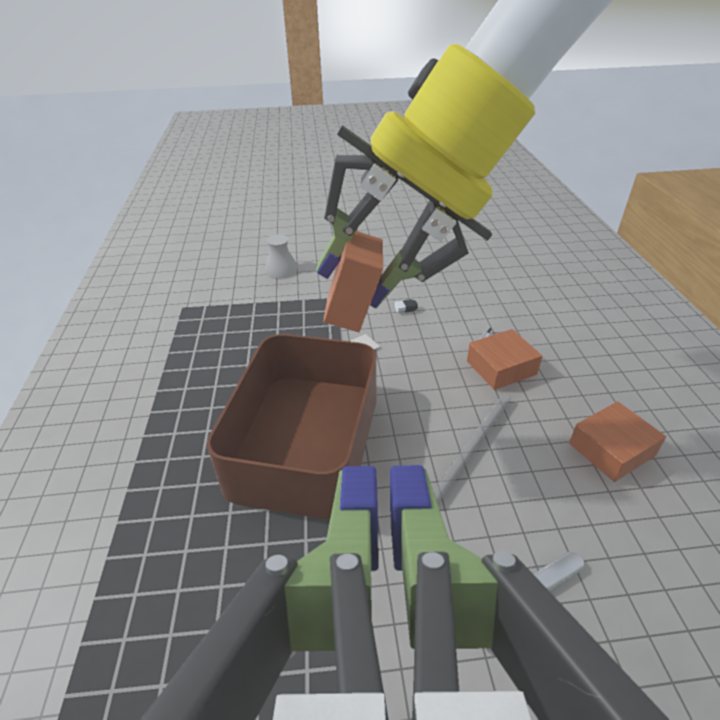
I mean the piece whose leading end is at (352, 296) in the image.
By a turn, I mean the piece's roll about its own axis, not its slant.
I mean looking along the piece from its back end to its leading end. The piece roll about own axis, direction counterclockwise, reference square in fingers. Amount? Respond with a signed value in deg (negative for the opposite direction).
-16
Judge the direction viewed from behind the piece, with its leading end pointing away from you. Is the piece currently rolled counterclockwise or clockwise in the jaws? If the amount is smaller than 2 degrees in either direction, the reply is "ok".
Clockwise
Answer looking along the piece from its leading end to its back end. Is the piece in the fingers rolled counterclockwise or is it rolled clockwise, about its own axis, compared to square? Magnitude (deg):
16 degrees counterclockwise
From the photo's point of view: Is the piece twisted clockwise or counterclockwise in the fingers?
Counterclockwise
